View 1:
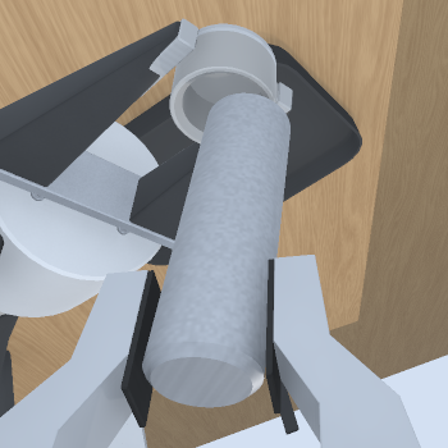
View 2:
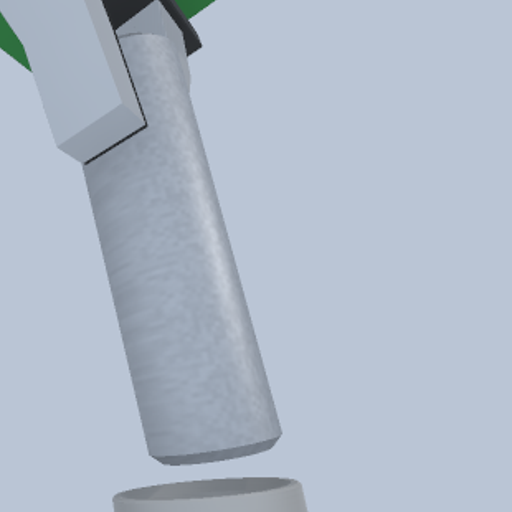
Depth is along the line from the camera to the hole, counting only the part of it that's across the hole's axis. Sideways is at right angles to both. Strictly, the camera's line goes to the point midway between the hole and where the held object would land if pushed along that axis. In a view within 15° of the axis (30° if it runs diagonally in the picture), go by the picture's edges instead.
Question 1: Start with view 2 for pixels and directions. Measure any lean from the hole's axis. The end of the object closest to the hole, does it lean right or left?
It leans right.
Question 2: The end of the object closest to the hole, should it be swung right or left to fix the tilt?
It should be swung left.
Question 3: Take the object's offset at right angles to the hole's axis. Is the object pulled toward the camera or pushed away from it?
pushed
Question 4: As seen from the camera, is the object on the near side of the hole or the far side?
far
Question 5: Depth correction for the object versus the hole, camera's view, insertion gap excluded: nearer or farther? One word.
nearer
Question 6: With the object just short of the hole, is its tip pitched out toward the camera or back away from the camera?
Back away from the camera
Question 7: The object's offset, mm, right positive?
3 mm
